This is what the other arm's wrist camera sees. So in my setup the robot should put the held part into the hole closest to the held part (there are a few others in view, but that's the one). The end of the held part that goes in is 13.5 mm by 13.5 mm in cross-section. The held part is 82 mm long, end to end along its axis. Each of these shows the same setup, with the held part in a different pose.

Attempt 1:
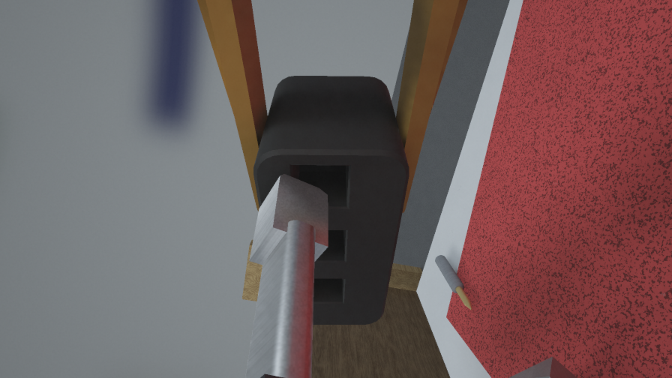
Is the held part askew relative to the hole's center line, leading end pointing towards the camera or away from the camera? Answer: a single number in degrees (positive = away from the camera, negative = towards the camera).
-2
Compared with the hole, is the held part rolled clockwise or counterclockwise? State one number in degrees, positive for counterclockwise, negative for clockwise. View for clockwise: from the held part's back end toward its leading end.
-30
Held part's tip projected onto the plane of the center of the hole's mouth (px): x=294, y=186
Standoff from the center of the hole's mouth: 2.7 mm

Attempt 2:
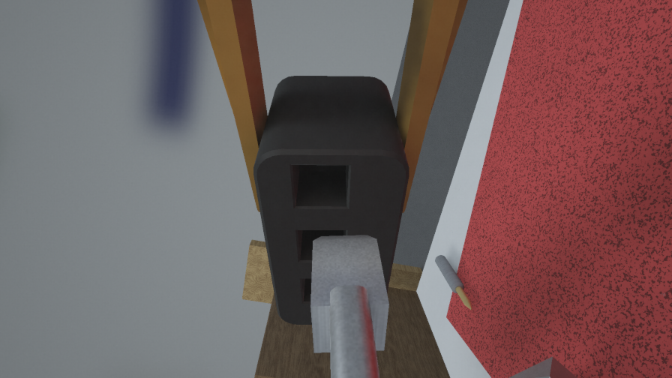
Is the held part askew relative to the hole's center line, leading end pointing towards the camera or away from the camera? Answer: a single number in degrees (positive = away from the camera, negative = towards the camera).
8
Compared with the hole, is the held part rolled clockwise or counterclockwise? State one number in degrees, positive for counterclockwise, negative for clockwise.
1
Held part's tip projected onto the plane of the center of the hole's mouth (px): x=342, y=188
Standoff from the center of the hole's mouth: 22.7 mm

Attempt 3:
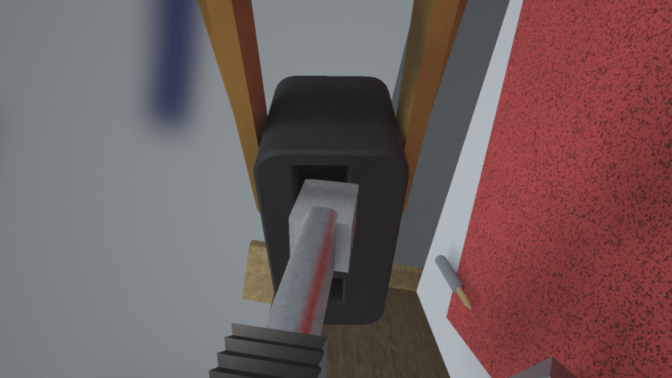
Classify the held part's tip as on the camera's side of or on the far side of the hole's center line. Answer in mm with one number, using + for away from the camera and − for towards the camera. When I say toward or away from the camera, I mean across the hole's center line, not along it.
-0.2
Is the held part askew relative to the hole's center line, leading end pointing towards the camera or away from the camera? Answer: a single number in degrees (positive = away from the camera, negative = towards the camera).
10
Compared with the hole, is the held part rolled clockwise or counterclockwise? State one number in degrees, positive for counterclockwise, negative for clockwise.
-1
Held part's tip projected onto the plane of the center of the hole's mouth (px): x=333, y=187
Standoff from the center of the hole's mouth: 4.1 mm

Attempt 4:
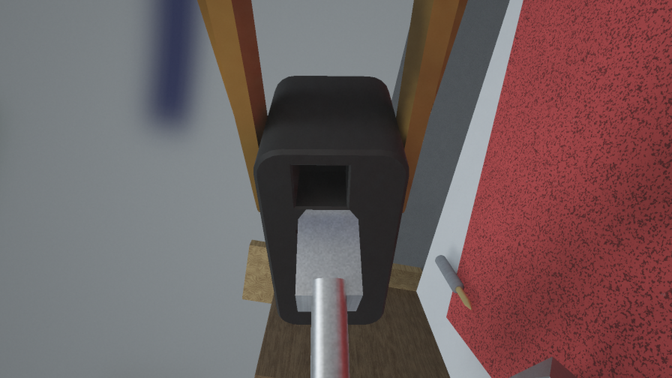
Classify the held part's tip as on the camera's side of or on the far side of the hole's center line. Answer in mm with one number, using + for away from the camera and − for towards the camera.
-1.7
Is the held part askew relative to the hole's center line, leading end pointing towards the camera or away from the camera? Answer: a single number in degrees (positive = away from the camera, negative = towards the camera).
-17
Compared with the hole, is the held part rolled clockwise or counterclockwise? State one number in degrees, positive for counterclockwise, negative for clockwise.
-2
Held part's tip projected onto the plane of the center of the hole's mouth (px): x=327, y=183
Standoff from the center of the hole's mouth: 13.8 mm

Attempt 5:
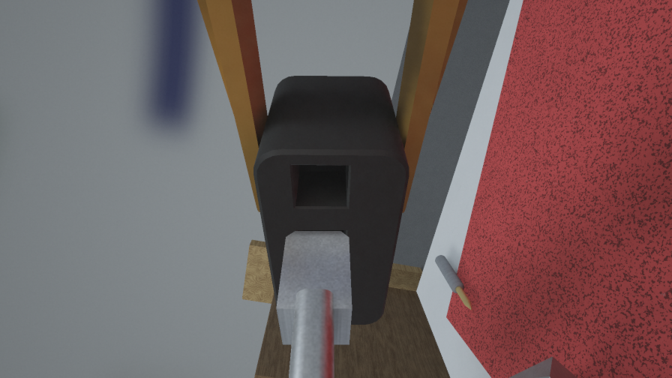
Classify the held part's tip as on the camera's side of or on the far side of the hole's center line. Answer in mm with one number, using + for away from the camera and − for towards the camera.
0.0
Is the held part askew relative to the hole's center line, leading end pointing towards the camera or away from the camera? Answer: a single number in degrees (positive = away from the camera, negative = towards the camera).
0
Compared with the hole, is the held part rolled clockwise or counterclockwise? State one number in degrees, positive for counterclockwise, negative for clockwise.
0
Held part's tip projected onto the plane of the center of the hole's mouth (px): x=320, y=188
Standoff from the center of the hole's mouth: 20.7 mm

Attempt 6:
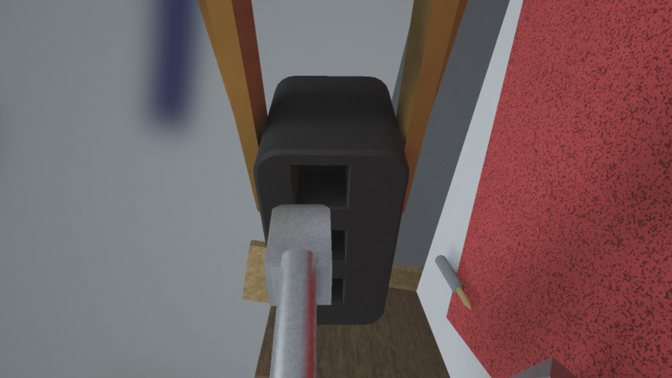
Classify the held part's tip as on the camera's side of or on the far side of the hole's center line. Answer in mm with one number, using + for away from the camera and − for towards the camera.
0.8
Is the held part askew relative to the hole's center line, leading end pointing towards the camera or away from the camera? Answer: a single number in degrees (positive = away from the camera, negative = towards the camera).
1
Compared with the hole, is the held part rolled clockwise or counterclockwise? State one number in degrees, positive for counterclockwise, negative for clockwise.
-1
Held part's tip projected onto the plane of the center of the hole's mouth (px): x=305, y=189
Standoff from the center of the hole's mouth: 11.7 mm

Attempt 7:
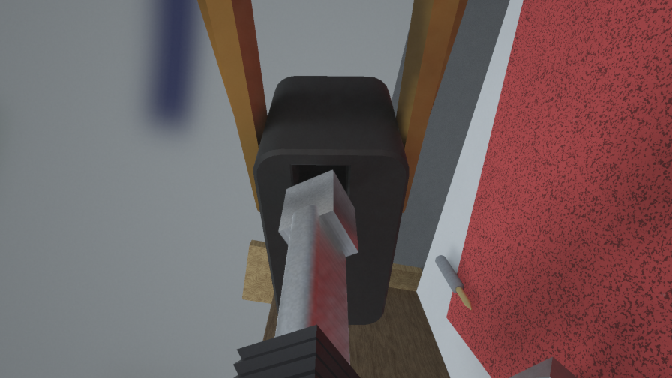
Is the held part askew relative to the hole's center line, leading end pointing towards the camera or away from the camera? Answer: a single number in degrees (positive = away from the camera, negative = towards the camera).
7
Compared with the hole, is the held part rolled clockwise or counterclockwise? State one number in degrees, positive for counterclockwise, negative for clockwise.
26
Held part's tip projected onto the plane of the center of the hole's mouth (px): x=321, y=188
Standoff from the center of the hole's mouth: 1.6 mm

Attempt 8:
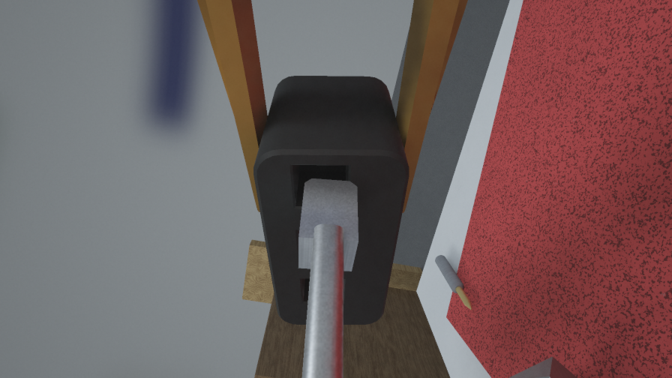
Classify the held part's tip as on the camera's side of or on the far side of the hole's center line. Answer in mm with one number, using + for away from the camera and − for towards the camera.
0.8
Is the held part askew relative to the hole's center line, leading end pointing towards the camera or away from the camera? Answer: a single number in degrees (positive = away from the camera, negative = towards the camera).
-7
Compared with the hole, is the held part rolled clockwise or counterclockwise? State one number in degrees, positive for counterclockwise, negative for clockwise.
-4
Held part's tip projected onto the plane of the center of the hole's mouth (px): x=329, y=190
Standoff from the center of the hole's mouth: 0.8 mm
